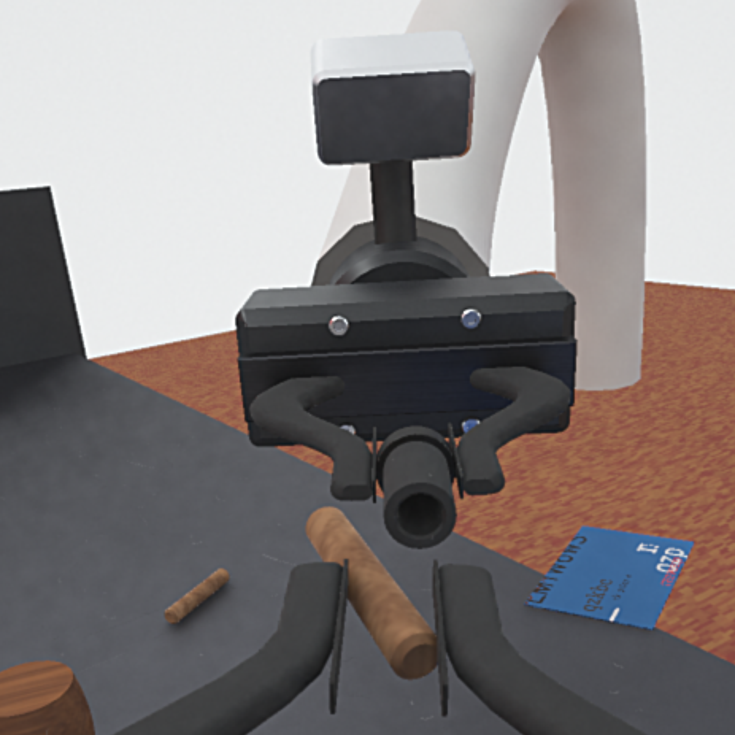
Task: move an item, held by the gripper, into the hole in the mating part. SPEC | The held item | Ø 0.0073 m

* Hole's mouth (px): (420, 516)
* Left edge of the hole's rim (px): (397, 515)
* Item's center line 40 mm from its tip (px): (412, 648)
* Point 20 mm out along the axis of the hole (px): (425, 571)
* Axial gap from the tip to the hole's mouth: 1 mm
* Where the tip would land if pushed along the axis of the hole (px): (324, 520)

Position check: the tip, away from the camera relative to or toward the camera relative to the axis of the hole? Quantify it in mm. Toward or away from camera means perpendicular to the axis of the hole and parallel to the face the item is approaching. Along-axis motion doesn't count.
Away, 1 mm

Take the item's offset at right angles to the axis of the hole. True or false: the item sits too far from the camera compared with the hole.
True

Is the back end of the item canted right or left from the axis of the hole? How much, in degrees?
Right, 20°

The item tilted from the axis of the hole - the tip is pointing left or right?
Left

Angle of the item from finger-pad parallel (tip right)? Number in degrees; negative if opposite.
-21

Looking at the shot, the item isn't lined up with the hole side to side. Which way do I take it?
Right

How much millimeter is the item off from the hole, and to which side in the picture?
17 mm to the left
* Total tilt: 20°
